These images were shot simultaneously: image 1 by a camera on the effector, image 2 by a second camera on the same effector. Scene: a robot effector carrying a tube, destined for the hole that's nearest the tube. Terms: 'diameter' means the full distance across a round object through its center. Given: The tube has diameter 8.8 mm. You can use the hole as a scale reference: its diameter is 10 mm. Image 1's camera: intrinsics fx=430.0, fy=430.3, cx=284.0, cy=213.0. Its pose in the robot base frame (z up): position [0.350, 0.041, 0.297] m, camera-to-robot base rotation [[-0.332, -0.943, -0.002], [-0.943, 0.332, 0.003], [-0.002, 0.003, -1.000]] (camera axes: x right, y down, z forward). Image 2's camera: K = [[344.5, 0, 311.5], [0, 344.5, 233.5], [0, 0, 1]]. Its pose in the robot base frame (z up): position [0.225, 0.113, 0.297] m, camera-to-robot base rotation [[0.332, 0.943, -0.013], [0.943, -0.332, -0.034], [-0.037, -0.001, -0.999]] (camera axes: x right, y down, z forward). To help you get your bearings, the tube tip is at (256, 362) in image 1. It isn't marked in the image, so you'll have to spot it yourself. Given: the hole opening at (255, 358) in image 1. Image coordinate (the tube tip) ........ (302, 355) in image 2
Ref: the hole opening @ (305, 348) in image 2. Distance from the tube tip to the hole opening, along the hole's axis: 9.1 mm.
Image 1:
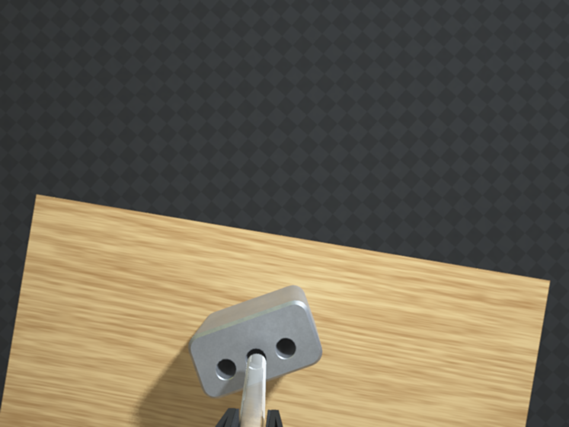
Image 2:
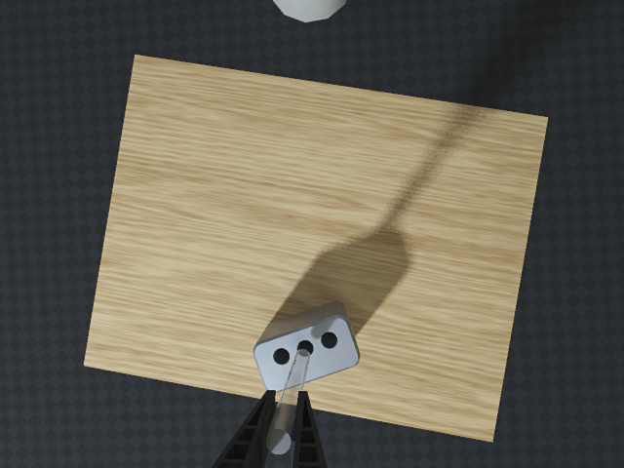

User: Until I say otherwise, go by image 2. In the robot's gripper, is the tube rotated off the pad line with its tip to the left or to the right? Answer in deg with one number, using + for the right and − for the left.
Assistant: 3

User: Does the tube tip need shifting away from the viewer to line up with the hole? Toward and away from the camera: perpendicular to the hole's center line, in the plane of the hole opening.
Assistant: No

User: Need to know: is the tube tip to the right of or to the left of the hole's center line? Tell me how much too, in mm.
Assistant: Left, 0.7 mm

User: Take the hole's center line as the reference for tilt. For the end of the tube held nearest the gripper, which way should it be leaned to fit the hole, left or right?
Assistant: right
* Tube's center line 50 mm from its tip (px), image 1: (252, 412)
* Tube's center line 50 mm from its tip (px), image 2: (291, 395)
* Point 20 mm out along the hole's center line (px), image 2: (303, 360)
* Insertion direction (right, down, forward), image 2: [0.04, 0.00, 1.00]
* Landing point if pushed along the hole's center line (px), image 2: (303, 350)
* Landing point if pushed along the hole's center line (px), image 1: (257, 356)
